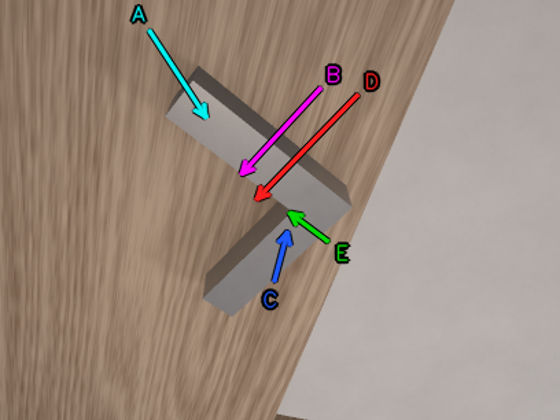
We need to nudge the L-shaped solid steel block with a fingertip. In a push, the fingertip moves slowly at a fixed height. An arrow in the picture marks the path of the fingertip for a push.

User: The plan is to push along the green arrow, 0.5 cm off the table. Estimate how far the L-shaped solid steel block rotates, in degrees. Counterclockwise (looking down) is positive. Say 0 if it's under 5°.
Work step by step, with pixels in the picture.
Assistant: The push goes from [327, 241] to [290, 213].
In the picture, it goes mostly left.
The center of mass is at [261, 200]. Projected to the push's height, it's at [261, 194].
The push's line passes through the center of mass.
Pushing left, through the center of mass, slides it with almost no turn.
Answer: 0
